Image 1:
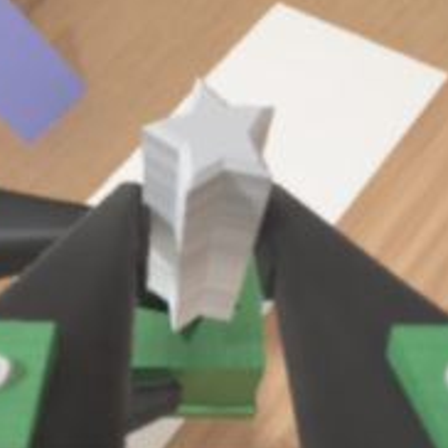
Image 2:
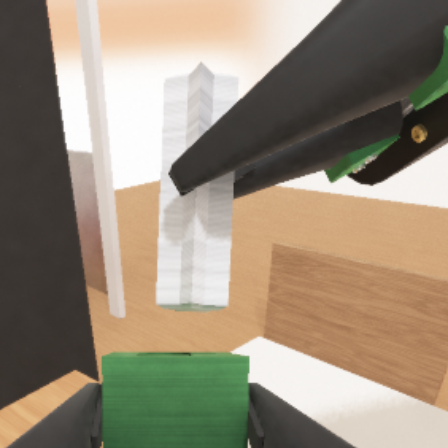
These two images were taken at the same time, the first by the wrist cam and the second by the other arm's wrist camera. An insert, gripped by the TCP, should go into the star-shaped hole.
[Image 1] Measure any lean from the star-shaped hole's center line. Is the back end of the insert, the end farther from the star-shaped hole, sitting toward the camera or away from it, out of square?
Toward the camera

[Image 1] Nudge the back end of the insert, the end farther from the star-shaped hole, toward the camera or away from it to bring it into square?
Away from it

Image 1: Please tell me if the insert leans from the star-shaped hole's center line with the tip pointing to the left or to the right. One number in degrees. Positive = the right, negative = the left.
-1

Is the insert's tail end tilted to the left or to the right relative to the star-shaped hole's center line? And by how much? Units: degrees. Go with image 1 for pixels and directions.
right, 1°

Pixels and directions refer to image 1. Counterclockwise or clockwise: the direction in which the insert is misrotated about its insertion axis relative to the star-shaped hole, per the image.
clockwise

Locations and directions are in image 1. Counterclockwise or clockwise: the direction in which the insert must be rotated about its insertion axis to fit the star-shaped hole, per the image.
counterclockwise

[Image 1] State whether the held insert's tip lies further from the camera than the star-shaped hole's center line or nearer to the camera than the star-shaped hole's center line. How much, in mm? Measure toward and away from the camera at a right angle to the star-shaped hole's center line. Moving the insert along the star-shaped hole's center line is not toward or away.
nearer, 5.3 mm
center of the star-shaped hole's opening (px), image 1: (186, 291)
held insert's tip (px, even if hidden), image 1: (192, 292)
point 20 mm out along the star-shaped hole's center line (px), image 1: (189, 252)
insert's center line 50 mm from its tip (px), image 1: (209, 171)
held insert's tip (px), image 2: (191, 310)
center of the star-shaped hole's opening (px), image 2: (172, 353)
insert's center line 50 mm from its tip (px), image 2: (199, 123)
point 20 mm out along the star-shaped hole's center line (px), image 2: (172, 281)
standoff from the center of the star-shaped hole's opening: 12.1 mm
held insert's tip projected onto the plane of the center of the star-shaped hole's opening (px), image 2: (191, 353)
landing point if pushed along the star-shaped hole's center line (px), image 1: (190, 313)
